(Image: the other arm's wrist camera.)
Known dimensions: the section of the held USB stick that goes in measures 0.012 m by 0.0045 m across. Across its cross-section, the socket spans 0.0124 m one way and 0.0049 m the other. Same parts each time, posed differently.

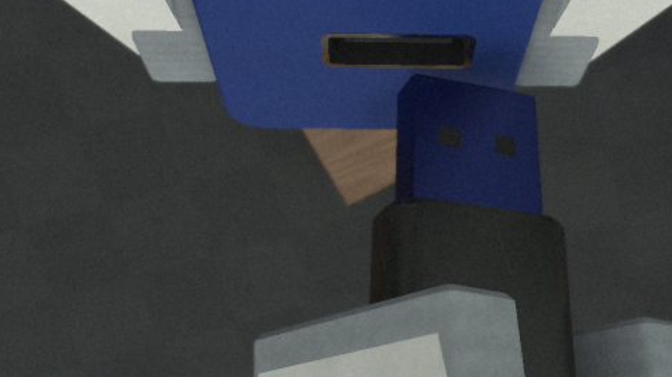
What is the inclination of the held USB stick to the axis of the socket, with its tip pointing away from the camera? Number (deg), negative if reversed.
0
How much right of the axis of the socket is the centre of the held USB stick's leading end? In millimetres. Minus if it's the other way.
+6.1
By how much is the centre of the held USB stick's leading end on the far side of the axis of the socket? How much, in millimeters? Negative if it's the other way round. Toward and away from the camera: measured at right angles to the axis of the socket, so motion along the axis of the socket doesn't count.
+4.4
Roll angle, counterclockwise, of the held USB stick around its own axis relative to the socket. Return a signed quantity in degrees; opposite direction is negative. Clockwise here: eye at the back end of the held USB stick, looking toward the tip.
-17
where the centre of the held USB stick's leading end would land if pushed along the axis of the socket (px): (464,72)

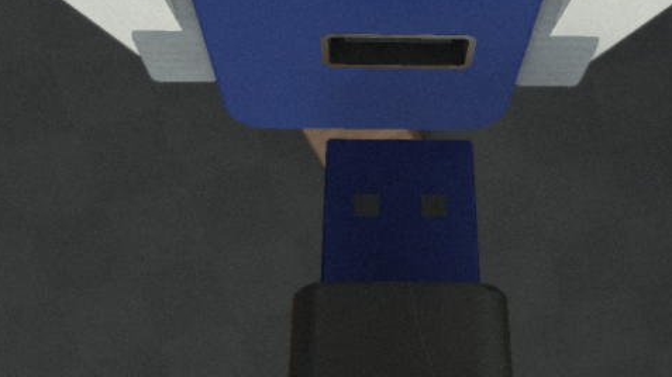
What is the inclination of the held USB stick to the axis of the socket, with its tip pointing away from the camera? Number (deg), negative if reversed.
0
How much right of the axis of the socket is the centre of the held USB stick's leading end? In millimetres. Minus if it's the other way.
0.0
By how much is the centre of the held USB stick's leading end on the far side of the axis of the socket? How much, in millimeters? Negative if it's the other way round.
0.0
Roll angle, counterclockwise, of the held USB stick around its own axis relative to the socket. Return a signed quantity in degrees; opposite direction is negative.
0
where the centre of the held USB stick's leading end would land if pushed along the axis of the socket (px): (397,51)

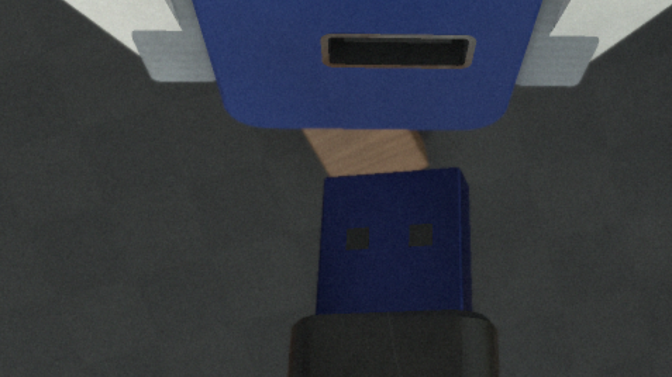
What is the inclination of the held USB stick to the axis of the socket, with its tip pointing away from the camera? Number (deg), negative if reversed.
0
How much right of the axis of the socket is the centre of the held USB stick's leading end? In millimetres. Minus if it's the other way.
-0.2
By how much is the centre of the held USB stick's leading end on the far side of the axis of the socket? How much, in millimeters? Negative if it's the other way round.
+3.8
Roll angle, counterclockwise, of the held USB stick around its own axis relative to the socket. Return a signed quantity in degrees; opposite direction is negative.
+16
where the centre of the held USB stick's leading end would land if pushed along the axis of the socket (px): (396,71)

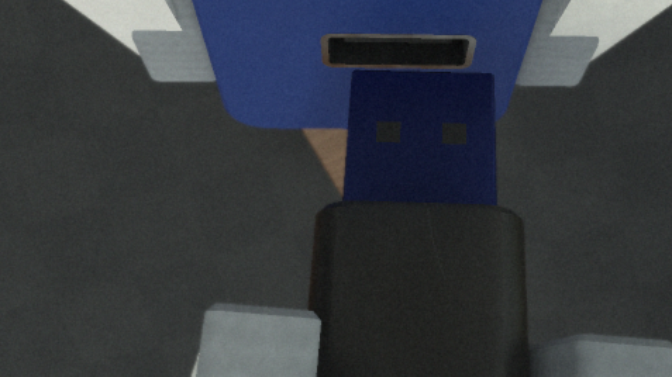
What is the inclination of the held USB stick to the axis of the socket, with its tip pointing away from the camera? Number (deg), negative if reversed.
-1
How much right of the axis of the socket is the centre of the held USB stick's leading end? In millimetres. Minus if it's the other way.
+2.1
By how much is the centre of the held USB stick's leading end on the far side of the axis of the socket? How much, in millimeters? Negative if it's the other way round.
-1.2
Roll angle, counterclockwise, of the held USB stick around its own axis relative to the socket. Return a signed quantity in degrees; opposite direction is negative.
+3
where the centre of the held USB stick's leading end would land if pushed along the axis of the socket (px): (421,44)

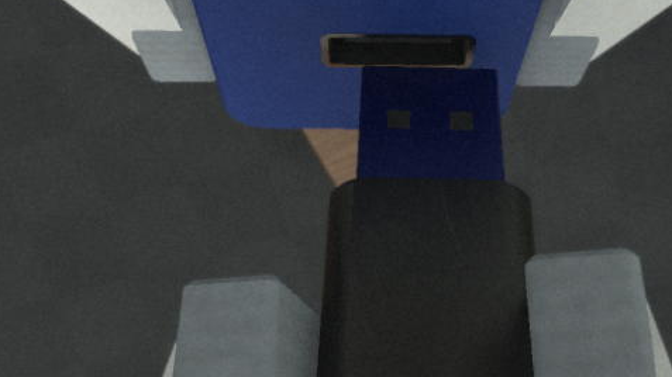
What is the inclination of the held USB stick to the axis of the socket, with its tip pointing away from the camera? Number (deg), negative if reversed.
+7
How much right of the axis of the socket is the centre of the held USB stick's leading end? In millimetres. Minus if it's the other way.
+2.7
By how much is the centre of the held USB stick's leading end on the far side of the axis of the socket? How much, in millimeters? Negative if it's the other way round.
+2.1
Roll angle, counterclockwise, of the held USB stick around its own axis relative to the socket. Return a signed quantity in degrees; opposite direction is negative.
+1
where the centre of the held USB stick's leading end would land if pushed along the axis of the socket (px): (427,62)

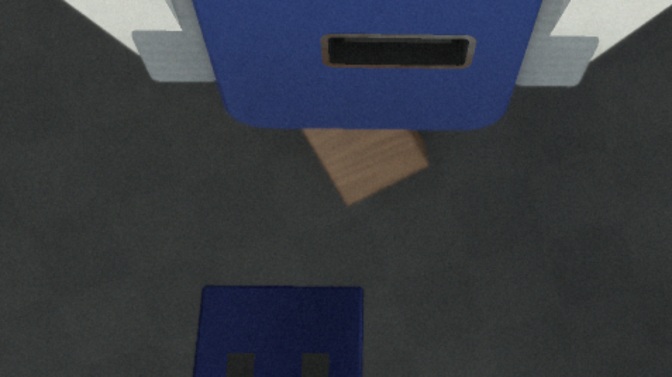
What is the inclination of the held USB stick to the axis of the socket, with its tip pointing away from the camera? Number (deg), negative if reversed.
-1
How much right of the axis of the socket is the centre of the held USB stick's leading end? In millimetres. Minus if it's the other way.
-8.8
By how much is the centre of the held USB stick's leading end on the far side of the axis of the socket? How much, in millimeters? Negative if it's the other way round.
0.0
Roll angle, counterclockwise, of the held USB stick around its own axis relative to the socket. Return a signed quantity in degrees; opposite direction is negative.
0
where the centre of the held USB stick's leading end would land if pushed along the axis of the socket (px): (299,48)

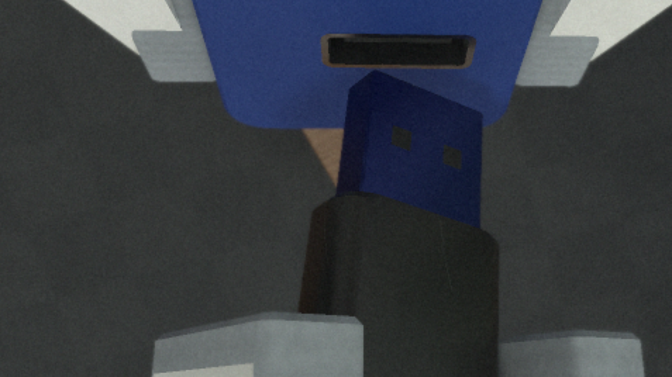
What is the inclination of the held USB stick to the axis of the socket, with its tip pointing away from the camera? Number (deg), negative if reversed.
+4
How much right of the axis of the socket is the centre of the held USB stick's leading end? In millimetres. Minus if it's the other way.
+1.7
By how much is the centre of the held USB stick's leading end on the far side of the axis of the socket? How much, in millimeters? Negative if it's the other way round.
+3.5
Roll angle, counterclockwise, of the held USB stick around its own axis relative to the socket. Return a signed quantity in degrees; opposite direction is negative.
-31
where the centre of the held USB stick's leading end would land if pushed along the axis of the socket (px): (416,69)

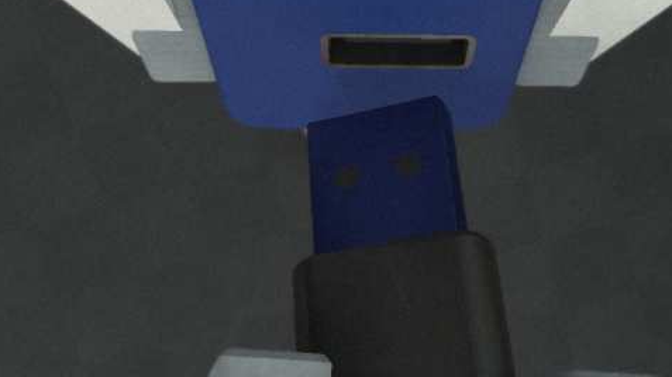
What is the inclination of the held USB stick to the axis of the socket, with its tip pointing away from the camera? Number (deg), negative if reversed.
-1
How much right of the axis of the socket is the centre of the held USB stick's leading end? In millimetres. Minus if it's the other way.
-1.7
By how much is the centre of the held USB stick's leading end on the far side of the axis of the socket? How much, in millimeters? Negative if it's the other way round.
+1.4
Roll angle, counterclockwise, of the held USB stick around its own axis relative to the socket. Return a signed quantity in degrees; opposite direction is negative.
+19
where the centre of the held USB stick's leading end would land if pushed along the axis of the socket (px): (379,59)
